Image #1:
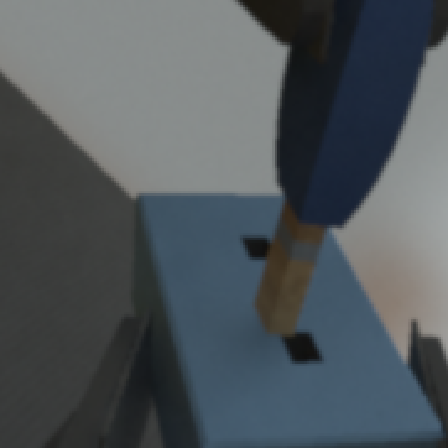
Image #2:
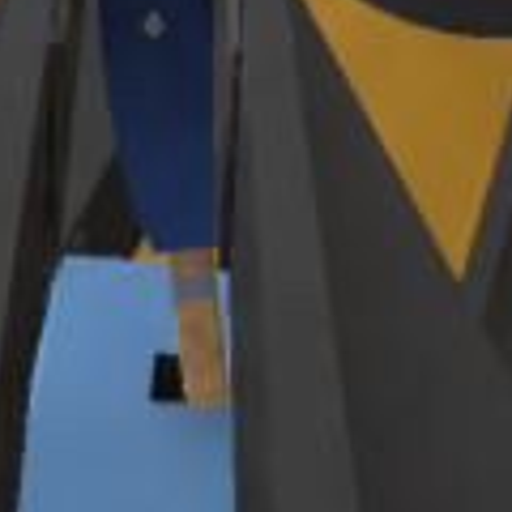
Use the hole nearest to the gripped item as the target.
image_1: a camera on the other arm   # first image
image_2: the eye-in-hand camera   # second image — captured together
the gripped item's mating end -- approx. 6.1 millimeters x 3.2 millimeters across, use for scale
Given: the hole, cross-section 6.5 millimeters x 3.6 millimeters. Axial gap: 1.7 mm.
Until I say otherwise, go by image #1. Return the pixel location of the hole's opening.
(301, 347)
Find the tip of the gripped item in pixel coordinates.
(273, 320)
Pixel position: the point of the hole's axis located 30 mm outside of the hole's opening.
(333, 79)
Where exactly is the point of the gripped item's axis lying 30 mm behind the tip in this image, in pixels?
(351, 61)
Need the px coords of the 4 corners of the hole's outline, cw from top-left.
(279, 332), (310, 331), (324, 362), (291, 363)
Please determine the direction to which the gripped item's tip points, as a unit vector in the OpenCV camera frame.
[-0.28, 0.84, 0.45]
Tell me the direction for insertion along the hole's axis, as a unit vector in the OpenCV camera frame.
[-0.12, 0.87, 0.47]
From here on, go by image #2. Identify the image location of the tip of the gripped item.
(207, 386)
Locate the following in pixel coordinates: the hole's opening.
(174, 378)
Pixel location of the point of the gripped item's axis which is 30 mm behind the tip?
(160, 23)
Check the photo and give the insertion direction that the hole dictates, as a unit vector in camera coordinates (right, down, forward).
[-0.05, 0.95, 0.31]
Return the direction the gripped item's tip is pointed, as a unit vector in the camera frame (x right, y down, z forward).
[0.11, 0.96, 0.27]
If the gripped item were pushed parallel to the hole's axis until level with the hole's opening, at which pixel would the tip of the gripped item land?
(206, 404)
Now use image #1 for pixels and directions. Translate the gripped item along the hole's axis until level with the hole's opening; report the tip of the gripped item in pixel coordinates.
(271, 333)
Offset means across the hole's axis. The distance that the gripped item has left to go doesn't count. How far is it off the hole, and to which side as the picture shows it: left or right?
3 mm to the left
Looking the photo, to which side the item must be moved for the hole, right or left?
Right
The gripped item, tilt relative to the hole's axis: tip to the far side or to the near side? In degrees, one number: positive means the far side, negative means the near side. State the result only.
0
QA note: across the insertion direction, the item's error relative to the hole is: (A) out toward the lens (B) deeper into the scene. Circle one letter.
B
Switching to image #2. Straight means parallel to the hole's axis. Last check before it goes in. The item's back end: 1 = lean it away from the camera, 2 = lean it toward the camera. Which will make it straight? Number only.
2
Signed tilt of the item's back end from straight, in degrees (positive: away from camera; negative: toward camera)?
+3°
